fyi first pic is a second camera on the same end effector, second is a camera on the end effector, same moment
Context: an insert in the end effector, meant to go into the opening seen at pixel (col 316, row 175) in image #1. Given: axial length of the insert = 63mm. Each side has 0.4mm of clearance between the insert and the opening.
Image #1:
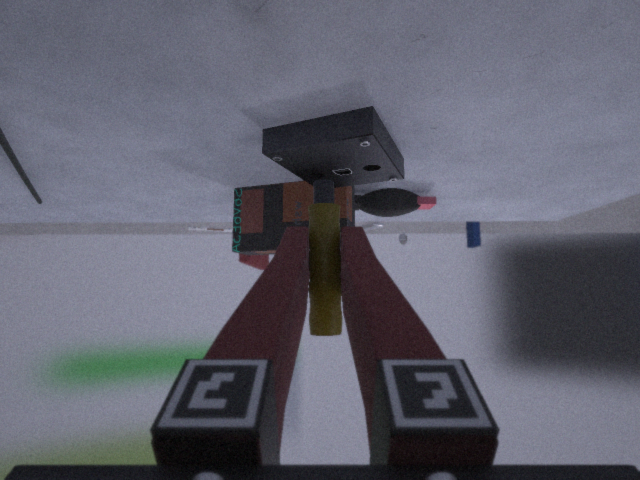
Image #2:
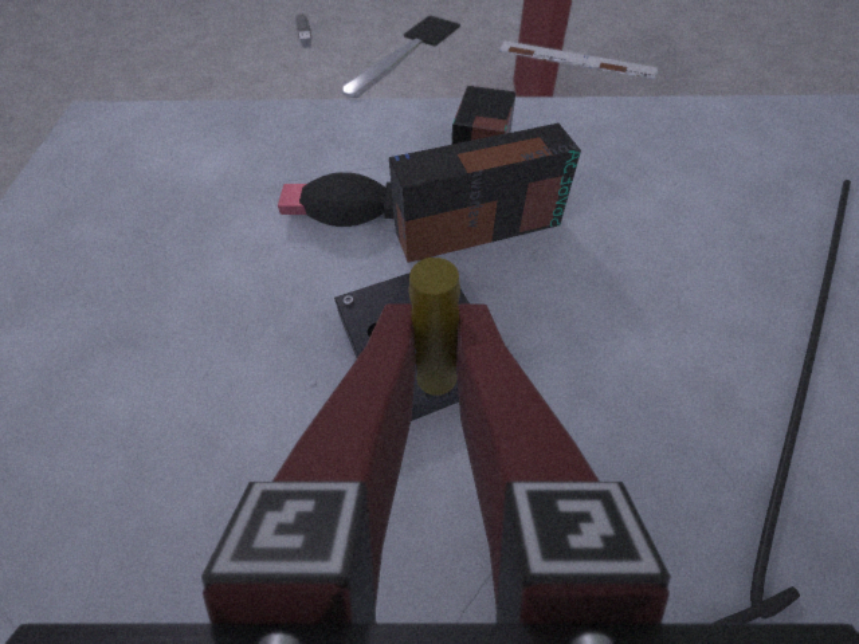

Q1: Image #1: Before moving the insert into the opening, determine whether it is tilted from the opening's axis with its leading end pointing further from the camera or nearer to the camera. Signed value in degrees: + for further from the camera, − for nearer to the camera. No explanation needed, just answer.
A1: -1.0
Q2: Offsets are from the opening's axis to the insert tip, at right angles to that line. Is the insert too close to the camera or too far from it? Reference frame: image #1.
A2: Too close
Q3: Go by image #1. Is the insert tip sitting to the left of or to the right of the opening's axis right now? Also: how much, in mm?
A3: Right, 3.5 mm
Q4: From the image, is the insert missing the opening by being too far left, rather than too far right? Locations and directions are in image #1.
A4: No
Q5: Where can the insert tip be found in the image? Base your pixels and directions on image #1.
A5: [323, 182]
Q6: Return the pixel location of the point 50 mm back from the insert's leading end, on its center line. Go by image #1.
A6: [325, 302]
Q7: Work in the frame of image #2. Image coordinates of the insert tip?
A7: [437, 392]
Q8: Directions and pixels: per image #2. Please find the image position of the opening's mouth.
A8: [446, 307]
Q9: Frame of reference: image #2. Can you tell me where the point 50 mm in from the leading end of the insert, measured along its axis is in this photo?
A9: [435, 305]
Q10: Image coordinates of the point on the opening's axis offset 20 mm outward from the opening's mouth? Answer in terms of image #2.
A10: [447, 278]
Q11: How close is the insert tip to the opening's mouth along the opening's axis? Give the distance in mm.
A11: 21.1 mm
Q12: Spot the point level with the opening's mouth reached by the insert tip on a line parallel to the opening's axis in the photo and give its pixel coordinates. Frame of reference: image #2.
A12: [437, 416]
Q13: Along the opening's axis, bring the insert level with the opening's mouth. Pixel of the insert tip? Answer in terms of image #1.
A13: [323, 134]
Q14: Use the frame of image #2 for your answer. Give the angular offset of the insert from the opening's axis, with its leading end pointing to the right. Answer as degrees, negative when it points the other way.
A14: 0.8
